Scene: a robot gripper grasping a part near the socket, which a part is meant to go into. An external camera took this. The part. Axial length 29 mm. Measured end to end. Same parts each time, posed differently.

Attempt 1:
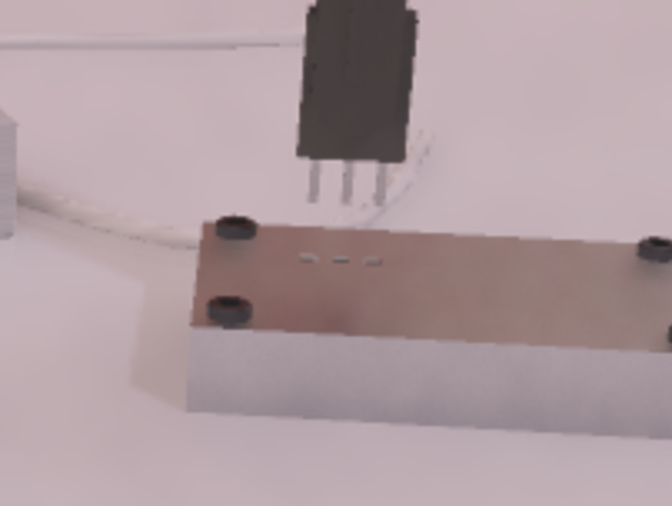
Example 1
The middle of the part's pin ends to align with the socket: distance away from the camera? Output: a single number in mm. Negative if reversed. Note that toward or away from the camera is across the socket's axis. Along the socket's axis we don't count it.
0
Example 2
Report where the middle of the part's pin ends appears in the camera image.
(345, 203)
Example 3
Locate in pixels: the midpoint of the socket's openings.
(341, 259)

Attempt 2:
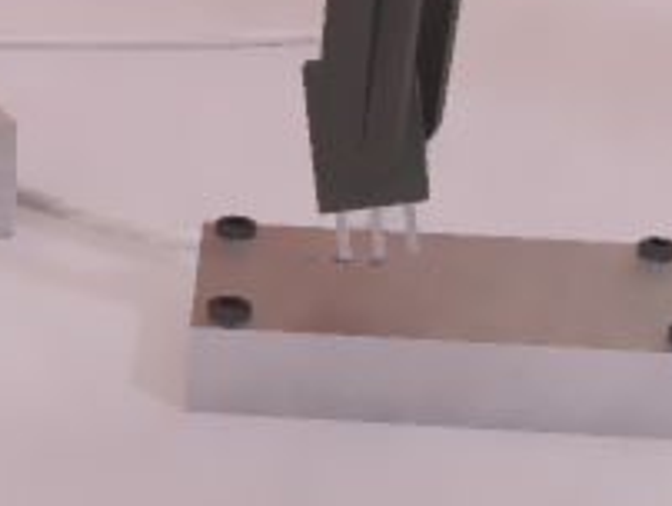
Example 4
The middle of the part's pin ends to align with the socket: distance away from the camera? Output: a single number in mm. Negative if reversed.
13
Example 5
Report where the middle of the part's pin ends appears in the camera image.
(379, 254)
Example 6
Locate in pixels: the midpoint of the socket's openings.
(341, 259)

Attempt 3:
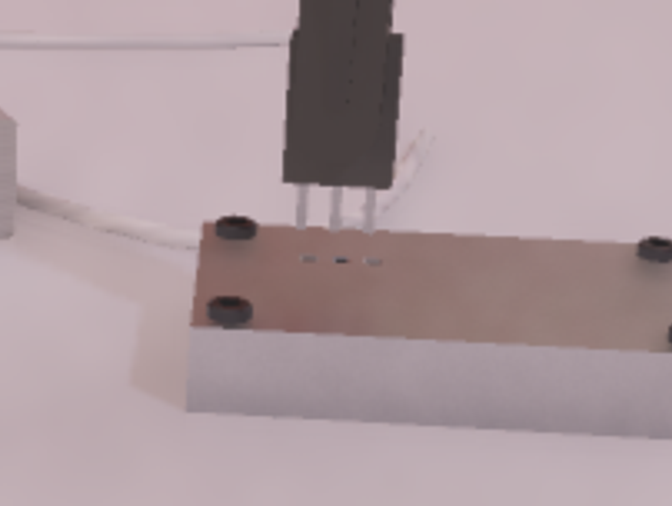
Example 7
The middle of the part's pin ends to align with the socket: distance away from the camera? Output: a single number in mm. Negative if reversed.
9
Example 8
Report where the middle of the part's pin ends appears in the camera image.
(334, 230)
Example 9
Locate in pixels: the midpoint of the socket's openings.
(341, 259)

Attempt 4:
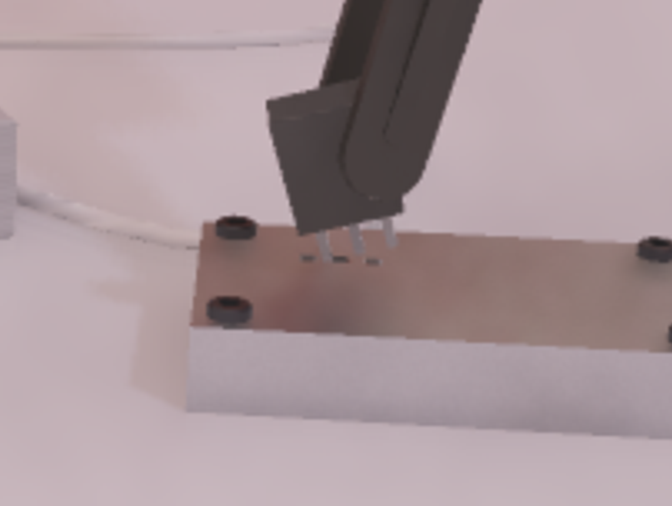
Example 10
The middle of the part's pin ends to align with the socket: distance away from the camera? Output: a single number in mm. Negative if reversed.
2
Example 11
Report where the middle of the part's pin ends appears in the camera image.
(360, 251)
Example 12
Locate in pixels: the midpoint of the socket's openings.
(341, 259)

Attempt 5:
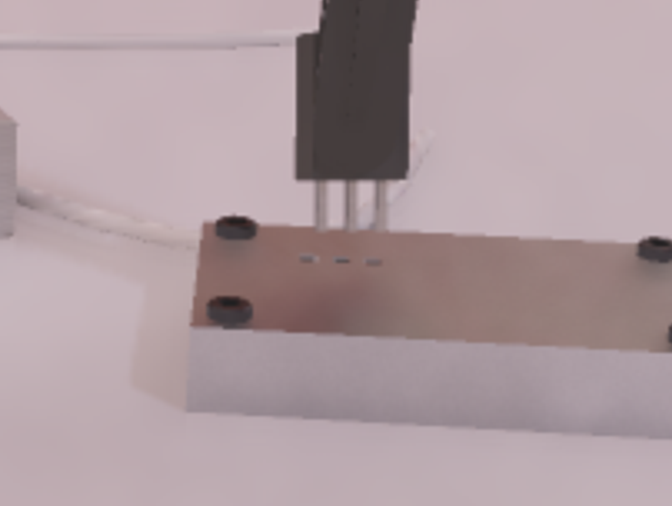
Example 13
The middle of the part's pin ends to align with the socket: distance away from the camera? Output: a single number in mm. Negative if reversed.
2
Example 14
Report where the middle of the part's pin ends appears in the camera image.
(350, 230)
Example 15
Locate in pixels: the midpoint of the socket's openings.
(341, 259)

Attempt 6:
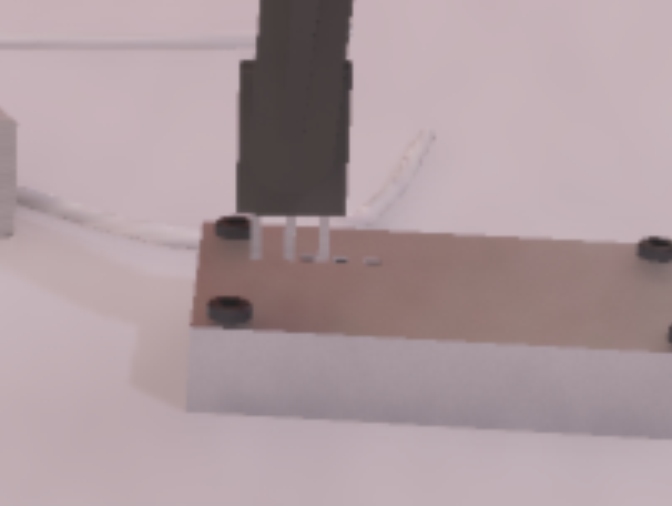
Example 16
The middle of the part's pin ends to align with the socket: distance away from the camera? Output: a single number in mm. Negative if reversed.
12
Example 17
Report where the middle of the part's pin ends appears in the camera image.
(289, 258)
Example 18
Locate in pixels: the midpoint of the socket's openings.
(341, 259)

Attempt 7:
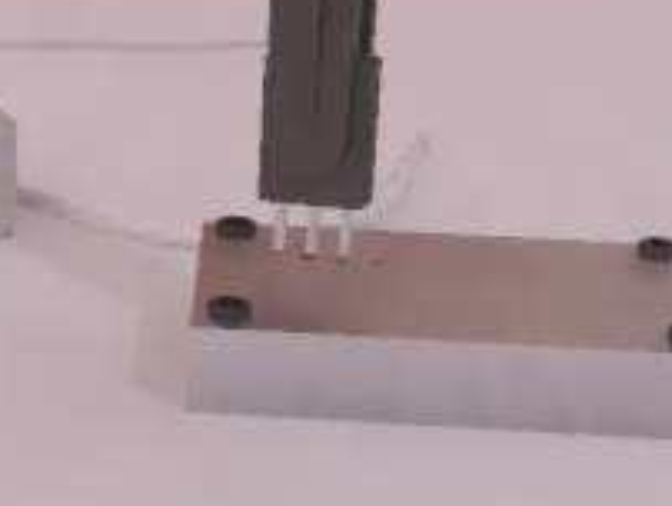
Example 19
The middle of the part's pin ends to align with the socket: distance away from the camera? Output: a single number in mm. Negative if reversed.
8
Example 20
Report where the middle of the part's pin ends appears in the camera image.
(311, 251)
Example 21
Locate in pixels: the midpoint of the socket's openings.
(341, 259)

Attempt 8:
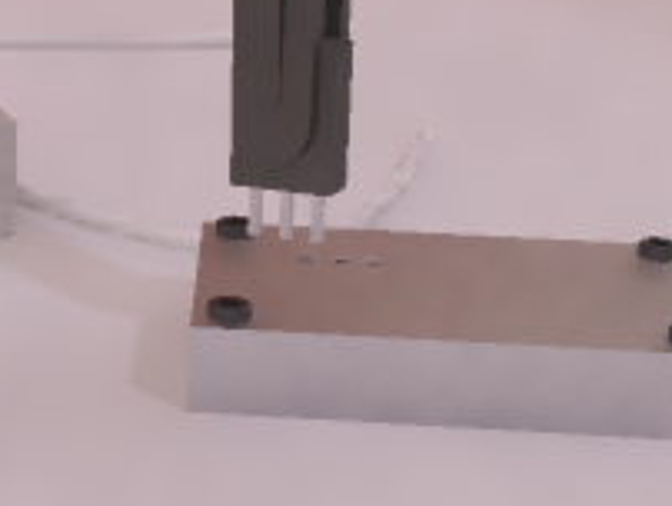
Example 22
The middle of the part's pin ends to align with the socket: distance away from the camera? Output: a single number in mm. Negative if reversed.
13
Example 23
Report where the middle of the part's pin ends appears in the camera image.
(285, 237)
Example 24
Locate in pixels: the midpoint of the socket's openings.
(341, 259)
